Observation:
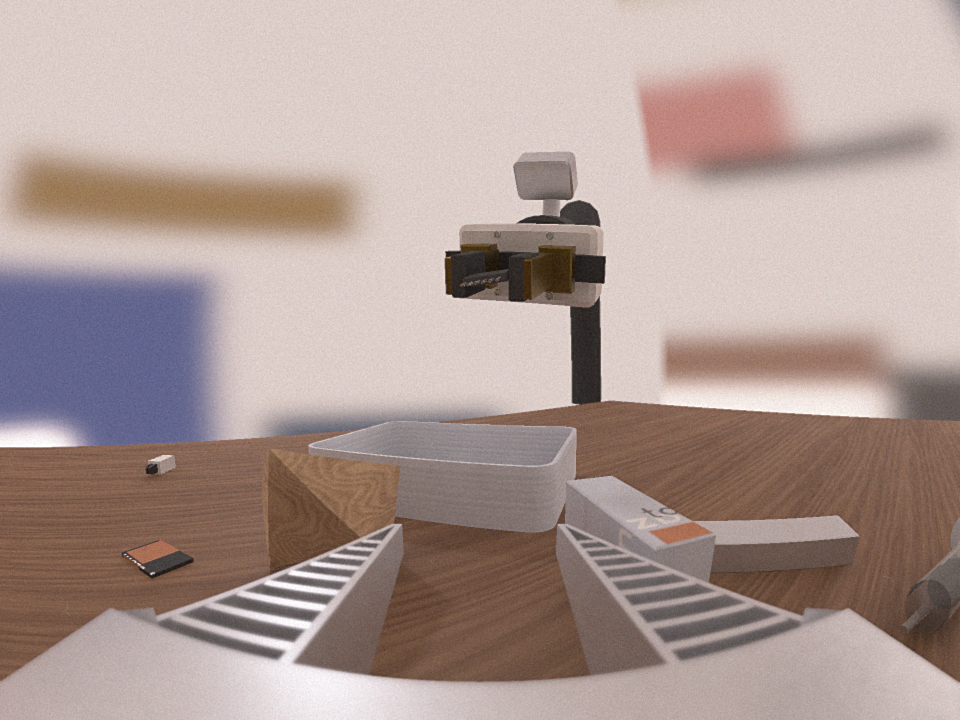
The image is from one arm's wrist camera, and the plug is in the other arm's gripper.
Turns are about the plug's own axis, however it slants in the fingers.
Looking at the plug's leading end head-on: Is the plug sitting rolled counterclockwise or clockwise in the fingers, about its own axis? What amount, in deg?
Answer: counterclockwise, 10 degrees

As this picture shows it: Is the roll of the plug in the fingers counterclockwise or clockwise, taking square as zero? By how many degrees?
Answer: counterclockwise, 10 degrees

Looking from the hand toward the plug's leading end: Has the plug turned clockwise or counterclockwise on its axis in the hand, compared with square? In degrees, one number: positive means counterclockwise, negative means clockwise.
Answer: -10

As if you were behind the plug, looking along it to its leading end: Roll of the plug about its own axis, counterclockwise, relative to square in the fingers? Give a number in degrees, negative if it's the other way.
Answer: -10
